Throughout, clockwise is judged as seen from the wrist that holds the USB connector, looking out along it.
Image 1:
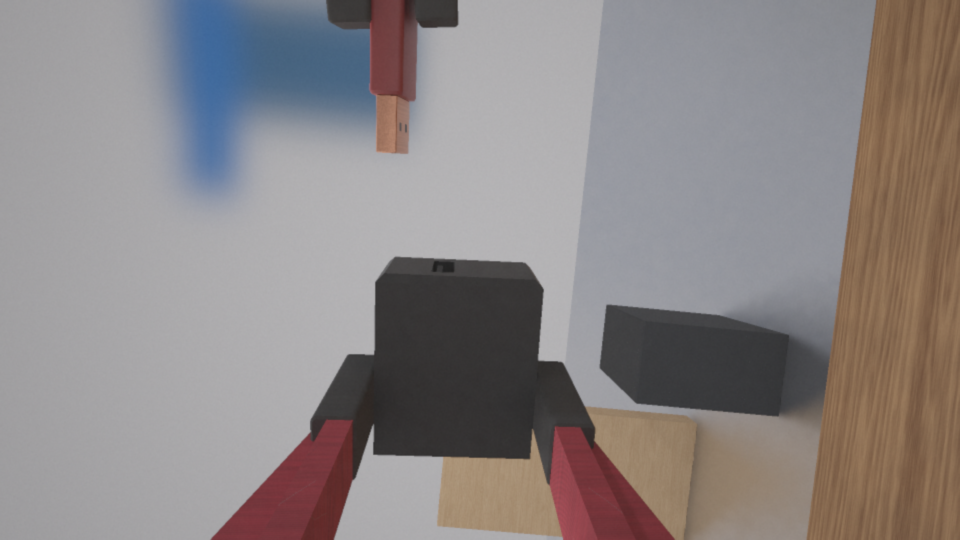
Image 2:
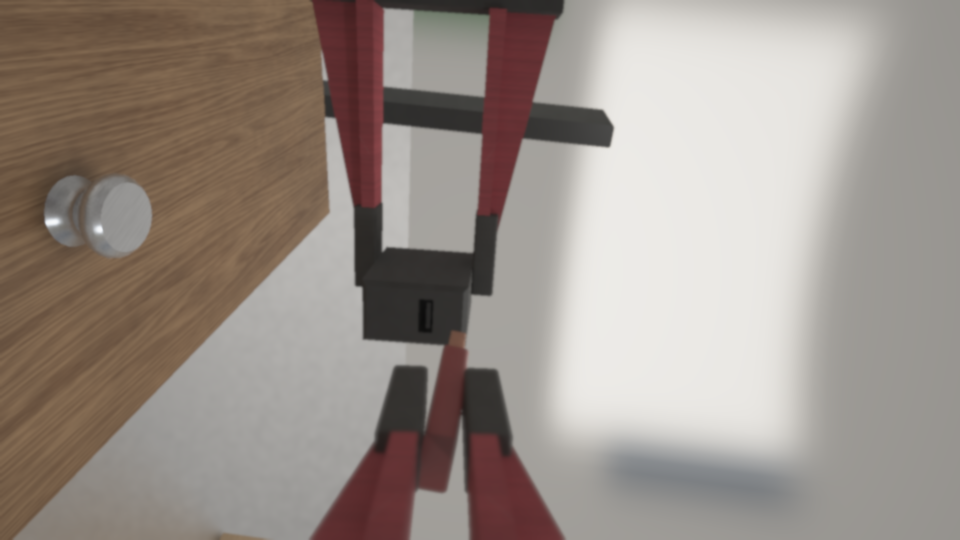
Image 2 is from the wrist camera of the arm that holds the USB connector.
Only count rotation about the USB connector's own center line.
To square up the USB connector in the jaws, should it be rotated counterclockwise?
yes
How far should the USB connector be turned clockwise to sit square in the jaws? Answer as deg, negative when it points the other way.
-7
